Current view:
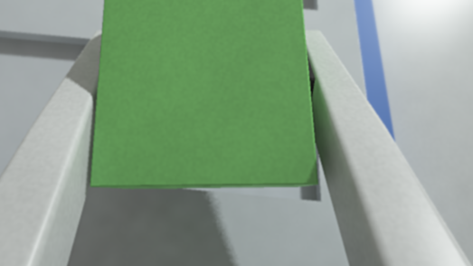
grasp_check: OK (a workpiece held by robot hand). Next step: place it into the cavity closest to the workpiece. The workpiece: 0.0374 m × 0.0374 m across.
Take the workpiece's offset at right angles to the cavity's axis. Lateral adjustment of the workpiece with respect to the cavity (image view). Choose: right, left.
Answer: Right
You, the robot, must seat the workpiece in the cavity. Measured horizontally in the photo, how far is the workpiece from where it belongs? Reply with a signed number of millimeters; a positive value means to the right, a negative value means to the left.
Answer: -7.6 mm
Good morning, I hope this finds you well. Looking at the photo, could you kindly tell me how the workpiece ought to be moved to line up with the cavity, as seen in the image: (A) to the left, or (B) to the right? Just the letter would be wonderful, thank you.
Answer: B
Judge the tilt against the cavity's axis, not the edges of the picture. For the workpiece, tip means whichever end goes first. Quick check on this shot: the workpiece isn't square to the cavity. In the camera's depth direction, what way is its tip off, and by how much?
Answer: Away from the camera, 15°
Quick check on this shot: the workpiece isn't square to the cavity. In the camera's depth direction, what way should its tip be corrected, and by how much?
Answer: Toward the camera, 15°
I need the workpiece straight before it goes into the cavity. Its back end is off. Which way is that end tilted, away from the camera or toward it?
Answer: Toward the camera.
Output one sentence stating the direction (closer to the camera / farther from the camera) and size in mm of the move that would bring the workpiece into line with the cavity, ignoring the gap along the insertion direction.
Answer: Move it 5.6 mm farther from the camera.
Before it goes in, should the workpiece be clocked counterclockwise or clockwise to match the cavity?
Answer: clockwise
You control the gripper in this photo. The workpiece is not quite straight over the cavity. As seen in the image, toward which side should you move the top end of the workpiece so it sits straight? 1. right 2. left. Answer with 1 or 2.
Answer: 1
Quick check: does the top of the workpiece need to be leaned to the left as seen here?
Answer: No.
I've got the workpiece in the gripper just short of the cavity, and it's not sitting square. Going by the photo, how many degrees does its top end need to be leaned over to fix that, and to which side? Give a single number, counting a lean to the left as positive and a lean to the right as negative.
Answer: -4°
